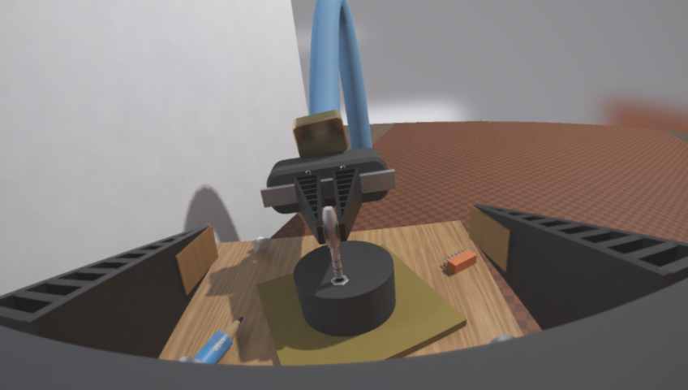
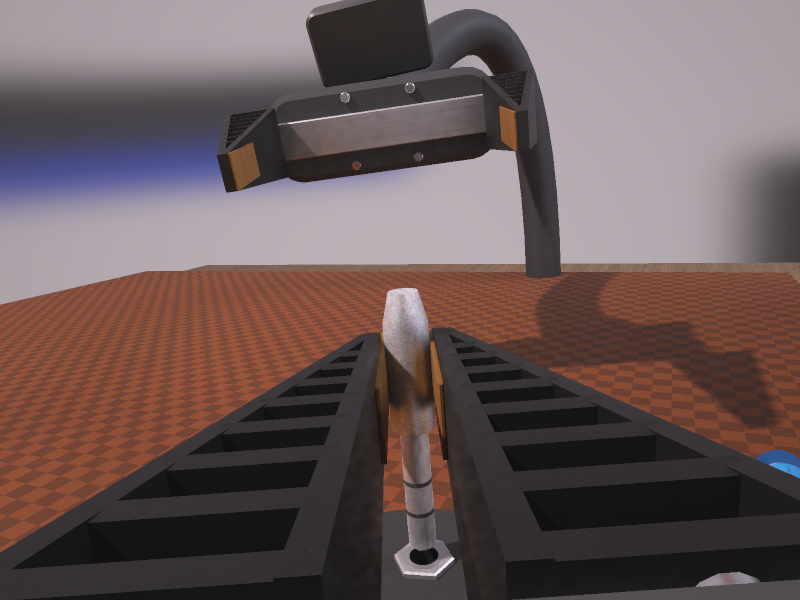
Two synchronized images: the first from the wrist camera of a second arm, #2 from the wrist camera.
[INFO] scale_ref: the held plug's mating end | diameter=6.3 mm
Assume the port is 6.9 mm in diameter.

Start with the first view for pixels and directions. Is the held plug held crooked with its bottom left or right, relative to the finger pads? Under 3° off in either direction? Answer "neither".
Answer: neither
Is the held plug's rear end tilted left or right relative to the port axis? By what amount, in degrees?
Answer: 0°
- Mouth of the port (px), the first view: (339, 279)
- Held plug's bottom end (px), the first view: (339, 277)
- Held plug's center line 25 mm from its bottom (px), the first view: (334, 250)
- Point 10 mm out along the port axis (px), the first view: (337, 269)
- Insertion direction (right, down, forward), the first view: [0.13, 0.92, 0.38]
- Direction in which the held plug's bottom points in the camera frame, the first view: [0.13, 0.92, 0.38]
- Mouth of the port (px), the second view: (423, 555)
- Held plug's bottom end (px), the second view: (423, 544)
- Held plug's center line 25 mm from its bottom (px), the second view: (415, 446)
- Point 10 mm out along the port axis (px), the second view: (420, 517)
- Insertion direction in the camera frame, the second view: [0.08, 0.97, 0.22]
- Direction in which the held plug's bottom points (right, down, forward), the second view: [0.08, 0.97, 0.22]
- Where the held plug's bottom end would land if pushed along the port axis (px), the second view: (423, 554)
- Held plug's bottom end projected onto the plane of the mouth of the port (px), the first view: (339, 280)
